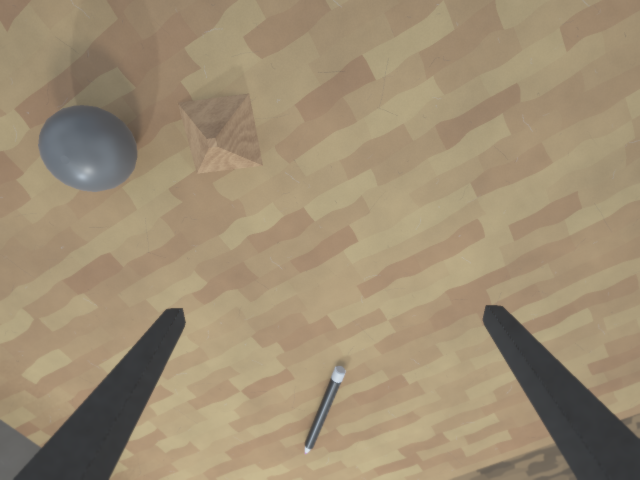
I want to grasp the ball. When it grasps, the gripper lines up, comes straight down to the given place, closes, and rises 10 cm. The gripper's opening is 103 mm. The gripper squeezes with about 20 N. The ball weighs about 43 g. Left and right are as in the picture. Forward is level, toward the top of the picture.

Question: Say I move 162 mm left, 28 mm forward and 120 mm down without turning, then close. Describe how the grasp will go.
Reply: It's held firmly, and lifts cleanly.

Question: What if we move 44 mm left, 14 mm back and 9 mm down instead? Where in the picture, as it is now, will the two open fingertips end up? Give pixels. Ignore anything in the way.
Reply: (82, 331) and (351, 329)

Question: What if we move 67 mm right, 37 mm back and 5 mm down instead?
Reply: (370, 383) and (628, 381)
